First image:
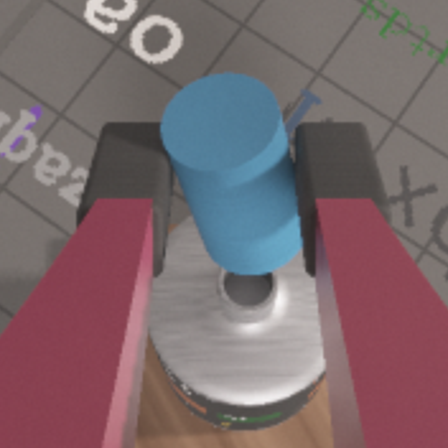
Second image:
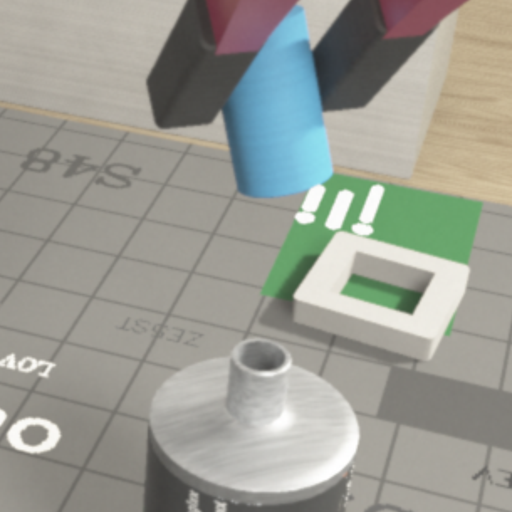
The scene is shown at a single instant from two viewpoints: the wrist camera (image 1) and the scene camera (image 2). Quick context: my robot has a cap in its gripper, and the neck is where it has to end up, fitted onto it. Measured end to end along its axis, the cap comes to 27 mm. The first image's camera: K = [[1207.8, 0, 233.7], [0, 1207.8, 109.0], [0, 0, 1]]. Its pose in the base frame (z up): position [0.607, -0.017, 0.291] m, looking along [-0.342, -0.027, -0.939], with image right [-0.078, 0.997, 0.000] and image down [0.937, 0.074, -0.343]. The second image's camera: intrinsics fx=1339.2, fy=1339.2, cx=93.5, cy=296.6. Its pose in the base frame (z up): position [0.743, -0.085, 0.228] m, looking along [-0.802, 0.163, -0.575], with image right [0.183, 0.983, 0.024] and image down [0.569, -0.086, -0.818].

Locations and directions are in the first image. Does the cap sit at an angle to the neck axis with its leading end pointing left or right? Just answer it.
right
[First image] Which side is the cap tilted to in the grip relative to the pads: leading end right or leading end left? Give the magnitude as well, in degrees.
right, 10 deg
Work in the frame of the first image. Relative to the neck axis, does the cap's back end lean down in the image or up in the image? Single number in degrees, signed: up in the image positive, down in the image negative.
17
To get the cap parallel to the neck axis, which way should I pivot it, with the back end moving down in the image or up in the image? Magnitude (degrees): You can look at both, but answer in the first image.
down, 17 deg
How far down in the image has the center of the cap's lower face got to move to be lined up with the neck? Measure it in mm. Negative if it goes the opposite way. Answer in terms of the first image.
0.3
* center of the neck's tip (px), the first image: [248, 281]
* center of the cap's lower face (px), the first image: [255, 229]
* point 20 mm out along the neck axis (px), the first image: [249, 255]
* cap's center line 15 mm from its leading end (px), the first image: [236, 172]
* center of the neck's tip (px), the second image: [261, 355]
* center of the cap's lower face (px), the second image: [284, 181]
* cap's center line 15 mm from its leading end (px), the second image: [268, 93]
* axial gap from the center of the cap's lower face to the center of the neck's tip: 35.6 mm
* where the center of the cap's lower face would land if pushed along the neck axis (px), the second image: [263, 354]
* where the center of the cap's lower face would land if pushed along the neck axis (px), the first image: [251, 280]
